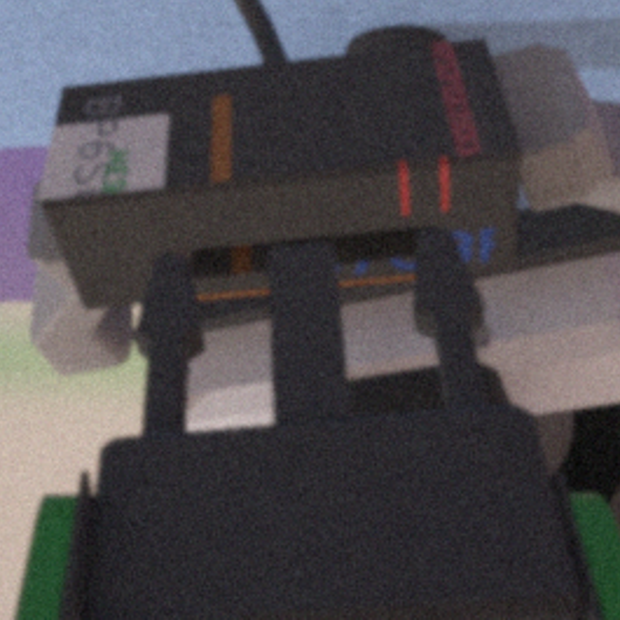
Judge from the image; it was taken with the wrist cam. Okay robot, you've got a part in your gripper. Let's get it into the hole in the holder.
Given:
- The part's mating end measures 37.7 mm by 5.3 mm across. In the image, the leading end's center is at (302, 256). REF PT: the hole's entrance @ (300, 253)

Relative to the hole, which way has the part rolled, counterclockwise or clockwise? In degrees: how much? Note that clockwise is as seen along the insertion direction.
0 degrees
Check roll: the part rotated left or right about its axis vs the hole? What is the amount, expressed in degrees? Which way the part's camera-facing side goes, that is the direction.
0 degrees
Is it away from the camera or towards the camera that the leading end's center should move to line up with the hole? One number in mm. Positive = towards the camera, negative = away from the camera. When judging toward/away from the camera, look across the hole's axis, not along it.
-15.8
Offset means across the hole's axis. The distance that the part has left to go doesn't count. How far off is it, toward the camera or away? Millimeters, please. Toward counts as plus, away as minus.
+15.8 mm
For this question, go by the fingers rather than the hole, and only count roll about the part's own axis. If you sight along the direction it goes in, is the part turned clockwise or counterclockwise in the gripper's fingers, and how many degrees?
Counterclockwise, 8 degrees
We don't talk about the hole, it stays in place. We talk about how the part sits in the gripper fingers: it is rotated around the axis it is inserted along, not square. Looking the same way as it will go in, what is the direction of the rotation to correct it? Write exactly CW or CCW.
CW
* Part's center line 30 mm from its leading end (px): (320, 519)
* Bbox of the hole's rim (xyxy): [156, 224, 443, 281]
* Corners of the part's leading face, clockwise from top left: (153, 256), (450, 226), (450, 256), (163, 284)
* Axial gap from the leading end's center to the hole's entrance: 13.0 mm
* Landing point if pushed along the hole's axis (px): (297, 173)
